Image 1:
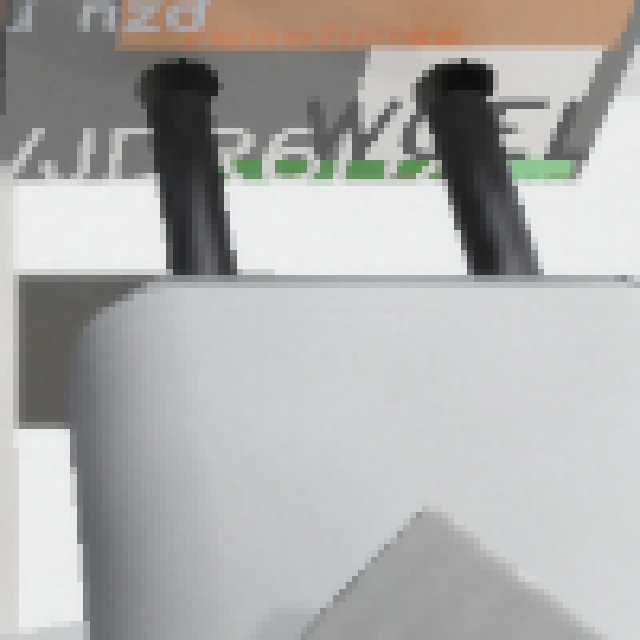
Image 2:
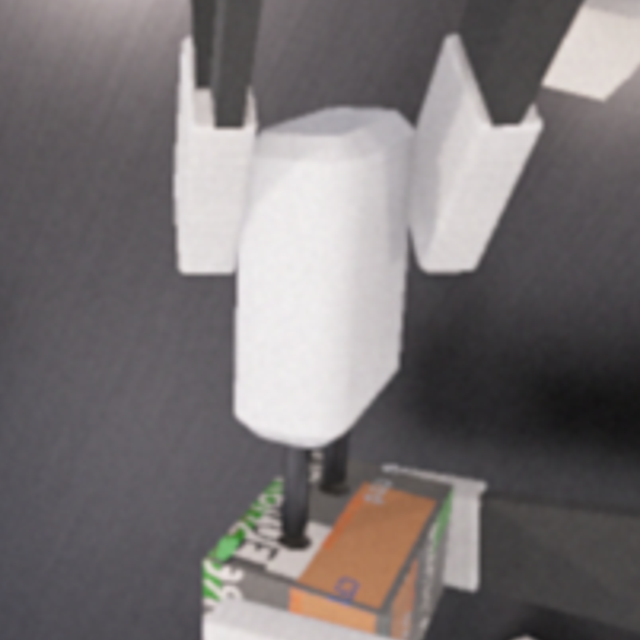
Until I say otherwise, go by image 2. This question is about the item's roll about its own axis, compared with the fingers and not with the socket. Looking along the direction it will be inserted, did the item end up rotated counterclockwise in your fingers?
No
